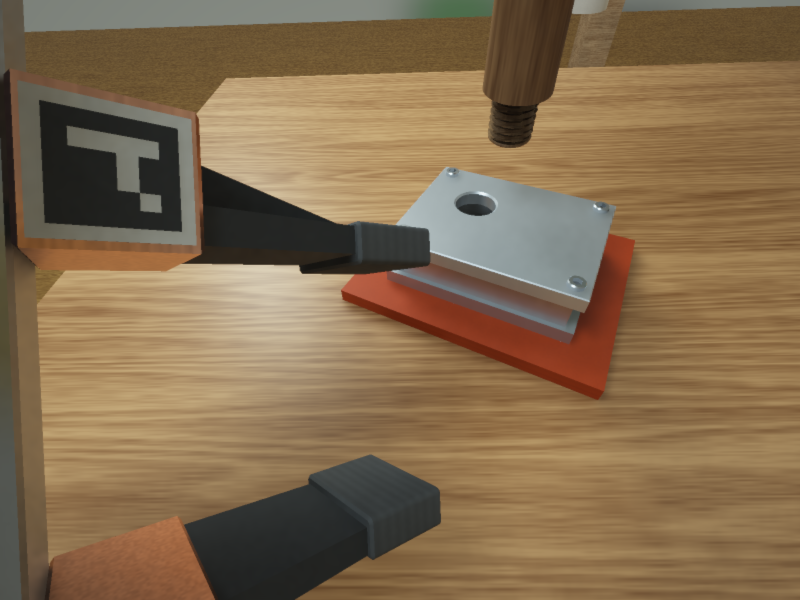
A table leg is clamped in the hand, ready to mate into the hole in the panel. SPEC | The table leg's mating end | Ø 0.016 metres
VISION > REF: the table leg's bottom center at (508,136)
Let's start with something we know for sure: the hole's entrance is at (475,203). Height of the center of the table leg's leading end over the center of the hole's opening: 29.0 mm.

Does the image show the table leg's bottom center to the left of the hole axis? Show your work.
Bottom at (508,136), hole at (475,203)
Gap along the axis ≈ 29.0 mm
Pushed straight in, it lands at (496,204)
Its miss has a component of 20.5 px right
Scale that way ≈ 2.4 px/mm
Offset = 20.5 / 2.4 = 8.5 mm
Final answer: No

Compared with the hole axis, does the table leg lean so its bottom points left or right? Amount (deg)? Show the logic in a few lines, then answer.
Bottom at (508,136)
30 mm back along its center line: (525,46)
If it were straight, that would be at (526,42)
The difference has a component of 0.6 px left
At about 3.33 px/mm, that's 0.6 / 3.33 = 0.2 mm
Its top leans asin(0.2 / 30) = 0° that way
Final answer: 0°

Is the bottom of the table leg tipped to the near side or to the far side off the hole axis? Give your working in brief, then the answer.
Bottom at (508,136)
30 mm back along its center line: (525,46)
If it were straight, that would be at (526,42)
The difference has a component of 3.4 px to the near side
At about 0.94 px/mm, that's 3.4 / 0.94 = 3.6 mm
Its top leans asin(3.6 / 30) = 7° that way, so its bottom points to the far side
Final answer: Far side

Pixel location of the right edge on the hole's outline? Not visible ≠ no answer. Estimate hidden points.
(496,205)

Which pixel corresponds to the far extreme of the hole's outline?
(477,192)

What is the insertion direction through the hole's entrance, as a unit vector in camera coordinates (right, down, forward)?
[0.03, 0.68, 0.73]

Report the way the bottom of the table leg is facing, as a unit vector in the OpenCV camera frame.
[0.06, 0.59, 0.80]

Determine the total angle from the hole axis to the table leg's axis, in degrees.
7
